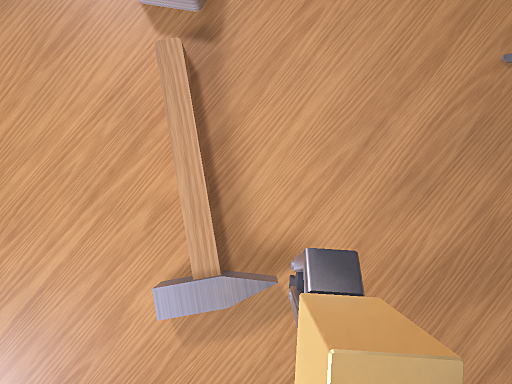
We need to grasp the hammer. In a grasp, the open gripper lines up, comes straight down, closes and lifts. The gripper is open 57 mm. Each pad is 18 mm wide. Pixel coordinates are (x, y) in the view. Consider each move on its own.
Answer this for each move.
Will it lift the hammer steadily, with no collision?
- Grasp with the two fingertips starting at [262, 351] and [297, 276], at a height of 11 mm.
No.
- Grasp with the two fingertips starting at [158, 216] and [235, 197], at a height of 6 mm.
Yes.
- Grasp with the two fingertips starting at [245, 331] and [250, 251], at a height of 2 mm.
Yes.
